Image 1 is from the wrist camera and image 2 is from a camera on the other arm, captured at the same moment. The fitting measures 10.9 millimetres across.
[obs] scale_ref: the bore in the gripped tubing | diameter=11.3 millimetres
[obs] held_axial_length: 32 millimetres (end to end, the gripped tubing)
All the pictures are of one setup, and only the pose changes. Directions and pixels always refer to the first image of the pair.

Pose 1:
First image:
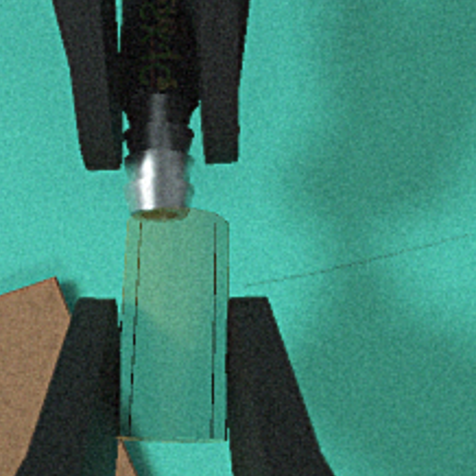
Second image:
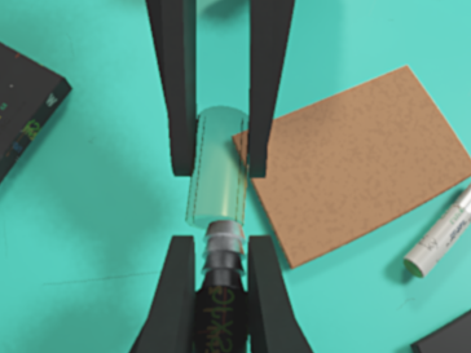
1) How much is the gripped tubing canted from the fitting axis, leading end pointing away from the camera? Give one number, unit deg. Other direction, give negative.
7
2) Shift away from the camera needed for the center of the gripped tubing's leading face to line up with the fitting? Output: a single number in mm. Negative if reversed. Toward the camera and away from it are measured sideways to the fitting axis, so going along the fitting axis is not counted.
-1.2
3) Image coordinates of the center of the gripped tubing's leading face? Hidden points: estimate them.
[178, 224]

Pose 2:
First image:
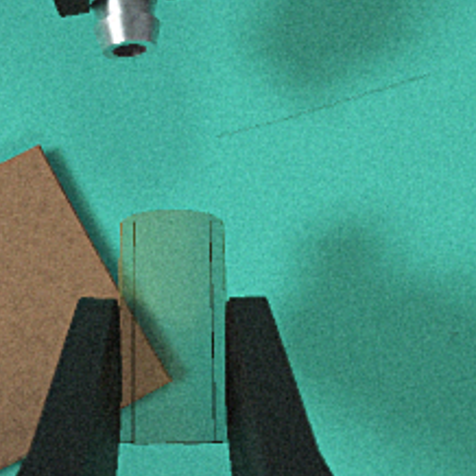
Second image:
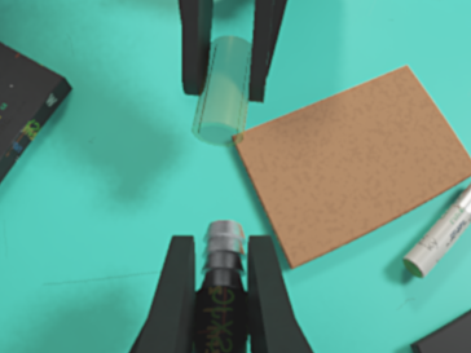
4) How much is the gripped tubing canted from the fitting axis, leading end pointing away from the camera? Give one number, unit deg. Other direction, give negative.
9
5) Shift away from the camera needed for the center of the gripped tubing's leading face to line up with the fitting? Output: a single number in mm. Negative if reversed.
1.0
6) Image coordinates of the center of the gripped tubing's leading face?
[172, 224]

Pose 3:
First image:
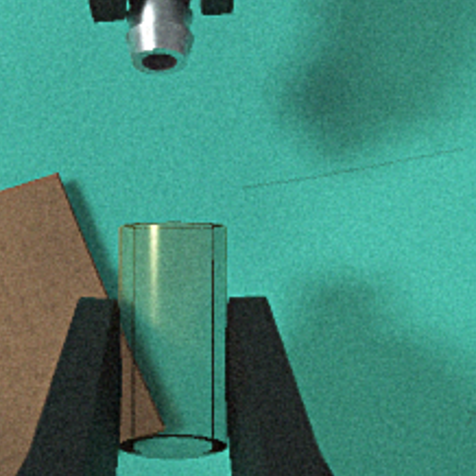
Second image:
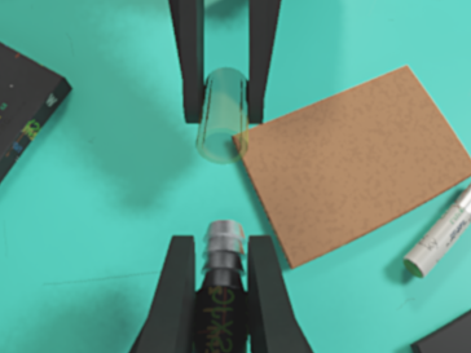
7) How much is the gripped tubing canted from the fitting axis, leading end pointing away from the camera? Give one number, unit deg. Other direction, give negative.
-12
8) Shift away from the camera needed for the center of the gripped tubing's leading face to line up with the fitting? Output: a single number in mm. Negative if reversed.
-1.3
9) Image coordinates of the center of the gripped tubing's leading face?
[173, 226]

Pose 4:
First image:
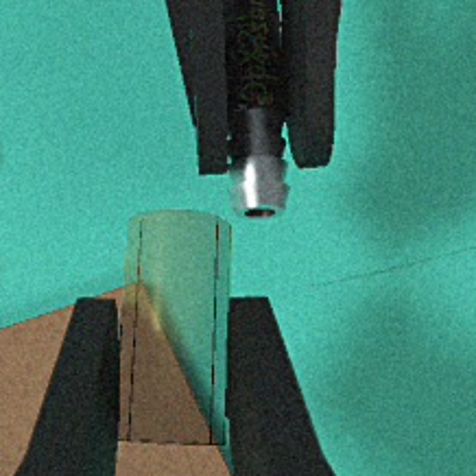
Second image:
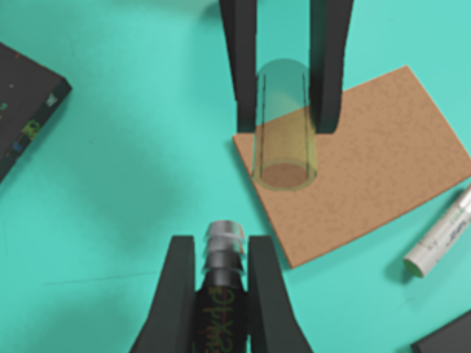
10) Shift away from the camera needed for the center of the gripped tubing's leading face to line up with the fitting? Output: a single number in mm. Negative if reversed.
16.0
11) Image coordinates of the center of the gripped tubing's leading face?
[179, 224]
